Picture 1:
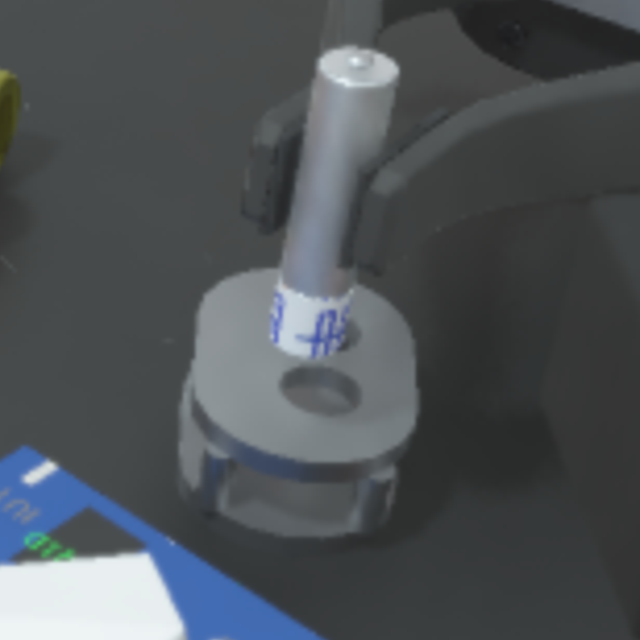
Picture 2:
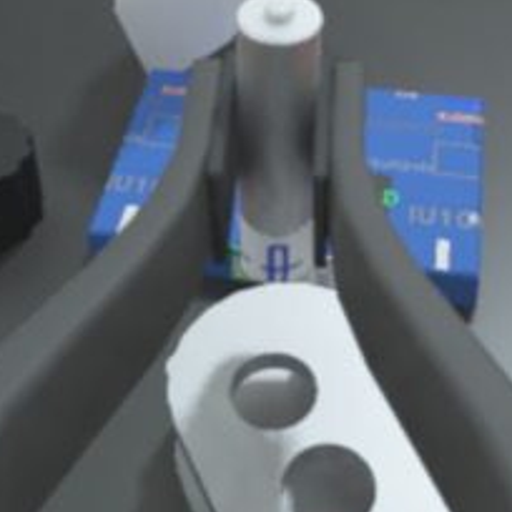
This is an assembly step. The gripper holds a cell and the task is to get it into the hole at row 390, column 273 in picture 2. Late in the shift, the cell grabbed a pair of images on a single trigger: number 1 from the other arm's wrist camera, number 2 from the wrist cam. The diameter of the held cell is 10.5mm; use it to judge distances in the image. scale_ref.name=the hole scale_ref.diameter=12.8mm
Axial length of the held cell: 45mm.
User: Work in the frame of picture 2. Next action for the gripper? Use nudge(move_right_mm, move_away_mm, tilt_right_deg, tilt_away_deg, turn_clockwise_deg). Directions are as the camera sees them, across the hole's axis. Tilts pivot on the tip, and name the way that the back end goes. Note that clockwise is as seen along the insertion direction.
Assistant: nudge(-0.9, -10.7, -2, 0, 0)

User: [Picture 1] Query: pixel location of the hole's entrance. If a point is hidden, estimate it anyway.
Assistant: [320, 390]

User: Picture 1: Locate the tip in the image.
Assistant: [305, 338]

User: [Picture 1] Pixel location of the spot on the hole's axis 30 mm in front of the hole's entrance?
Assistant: [360, 227]

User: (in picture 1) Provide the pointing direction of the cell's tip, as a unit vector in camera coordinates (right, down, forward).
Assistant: [-0.02, 0.78, 0.63]

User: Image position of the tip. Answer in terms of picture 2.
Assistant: [275, 256]

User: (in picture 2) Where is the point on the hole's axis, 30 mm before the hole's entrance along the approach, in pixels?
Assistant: [268, 248]

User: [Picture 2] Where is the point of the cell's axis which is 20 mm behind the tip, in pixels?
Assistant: [277, 156]

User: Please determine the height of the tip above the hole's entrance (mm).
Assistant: 15.9

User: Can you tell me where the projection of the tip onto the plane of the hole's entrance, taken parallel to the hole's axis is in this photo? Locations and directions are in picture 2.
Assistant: [277, 327]

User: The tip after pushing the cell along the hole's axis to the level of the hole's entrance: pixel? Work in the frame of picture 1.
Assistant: [285, 422]

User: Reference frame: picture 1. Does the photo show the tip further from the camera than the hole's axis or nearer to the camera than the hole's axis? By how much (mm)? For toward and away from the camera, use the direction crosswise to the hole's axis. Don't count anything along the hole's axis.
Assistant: 10.0 mm nearer

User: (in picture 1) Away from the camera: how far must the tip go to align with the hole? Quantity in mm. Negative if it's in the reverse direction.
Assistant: 10.0
